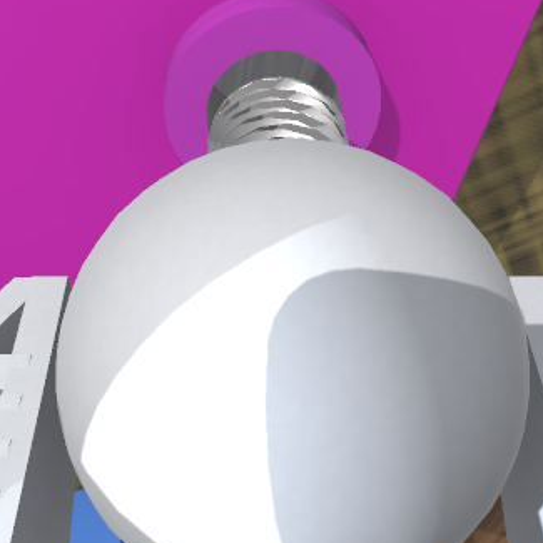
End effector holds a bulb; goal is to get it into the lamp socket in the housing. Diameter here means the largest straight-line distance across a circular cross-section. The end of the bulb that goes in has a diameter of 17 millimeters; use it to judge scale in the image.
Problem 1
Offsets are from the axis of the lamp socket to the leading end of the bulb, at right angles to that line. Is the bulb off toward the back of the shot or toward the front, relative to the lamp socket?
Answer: Toward the front
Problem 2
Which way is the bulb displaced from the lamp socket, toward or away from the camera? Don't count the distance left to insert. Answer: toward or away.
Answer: toward
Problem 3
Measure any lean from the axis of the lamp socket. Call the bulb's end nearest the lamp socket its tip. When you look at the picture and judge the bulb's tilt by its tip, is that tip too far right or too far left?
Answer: The tip is too far right.
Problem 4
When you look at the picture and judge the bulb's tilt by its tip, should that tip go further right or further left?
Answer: The tip should go further left.
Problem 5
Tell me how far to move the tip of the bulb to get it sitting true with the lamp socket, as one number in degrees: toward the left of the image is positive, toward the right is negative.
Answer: 3°
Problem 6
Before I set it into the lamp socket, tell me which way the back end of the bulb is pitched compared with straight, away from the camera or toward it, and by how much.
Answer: Toward the camera by 4°
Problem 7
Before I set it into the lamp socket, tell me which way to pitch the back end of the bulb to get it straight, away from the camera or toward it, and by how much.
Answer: Away from the camera by 4°
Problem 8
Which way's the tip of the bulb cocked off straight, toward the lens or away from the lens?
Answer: Away
